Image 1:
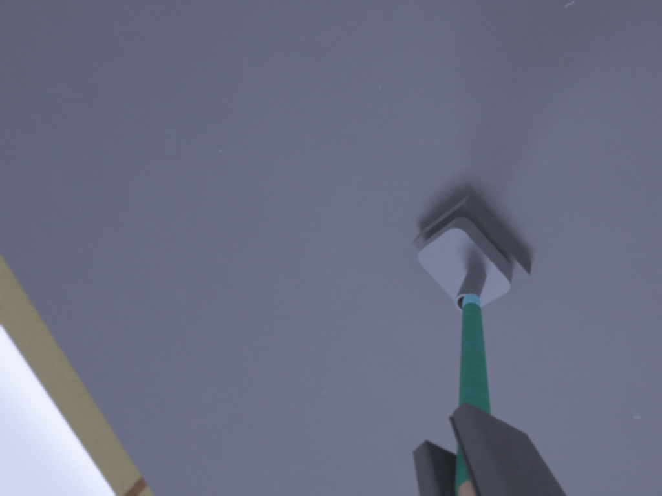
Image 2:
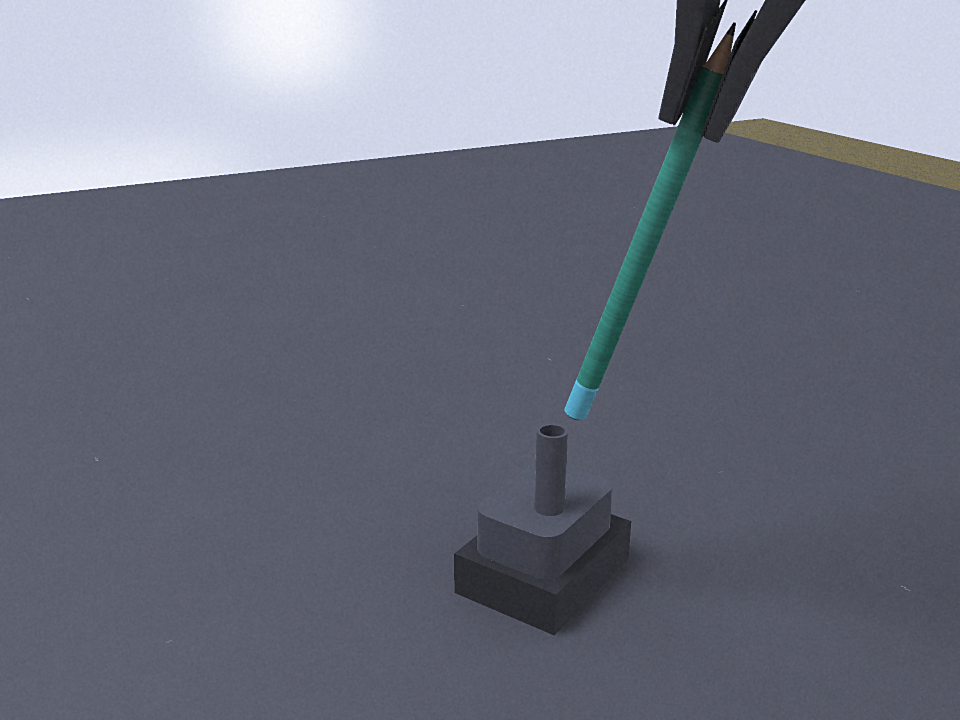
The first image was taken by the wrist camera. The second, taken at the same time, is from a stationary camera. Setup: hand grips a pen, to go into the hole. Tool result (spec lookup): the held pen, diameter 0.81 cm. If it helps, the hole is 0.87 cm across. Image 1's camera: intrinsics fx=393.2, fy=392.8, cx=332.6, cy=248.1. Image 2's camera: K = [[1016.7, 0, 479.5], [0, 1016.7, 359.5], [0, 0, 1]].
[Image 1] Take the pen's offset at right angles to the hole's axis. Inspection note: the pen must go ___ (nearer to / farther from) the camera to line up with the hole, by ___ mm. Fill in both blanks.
Farther from, 7.4 mm
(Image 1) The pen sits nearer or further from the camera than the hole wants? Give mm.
Nearer, 7.4 mm.
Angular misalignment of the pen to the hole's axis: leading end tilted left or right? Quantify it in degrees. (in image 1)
Left, 6°
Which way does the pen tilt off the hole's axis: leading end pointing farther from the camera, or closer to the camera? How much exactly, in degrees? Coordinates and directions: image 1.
Farther, 16°
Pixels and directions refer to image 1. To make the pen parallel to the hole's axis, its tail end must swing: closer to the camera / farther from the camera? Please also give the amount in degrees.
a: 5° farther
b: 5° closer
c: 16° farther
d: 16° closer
c
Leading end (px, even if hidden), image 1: (471, 301)
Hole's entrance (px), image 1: (465, 303)
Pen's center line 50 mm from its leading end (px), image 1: (472, 343)
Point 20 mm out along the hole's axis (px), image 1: (457, 325)
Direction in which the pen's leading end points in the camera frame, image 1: [0.32, -0.19, 0.93]
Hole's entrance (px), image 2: (552, 430)
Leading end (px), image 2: (574, 415)
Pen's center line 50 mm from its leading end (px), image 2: (625, 290)
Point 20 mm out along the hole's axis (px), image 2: (554, 379)
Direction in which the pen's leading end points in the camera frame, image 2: [-0.29, 0.83, 0.47]
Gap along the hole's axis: 7.2 mm
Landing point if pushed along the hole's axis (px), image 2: (573, 433)
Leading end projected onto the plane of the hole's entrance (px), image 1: (474, 293)
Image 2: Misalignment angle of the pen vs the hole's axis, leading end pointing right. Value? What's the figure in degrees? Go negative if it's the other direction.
-17
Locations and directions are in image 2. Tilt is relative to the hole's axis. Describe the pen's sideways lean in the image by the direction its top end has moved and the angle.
Right, 17°
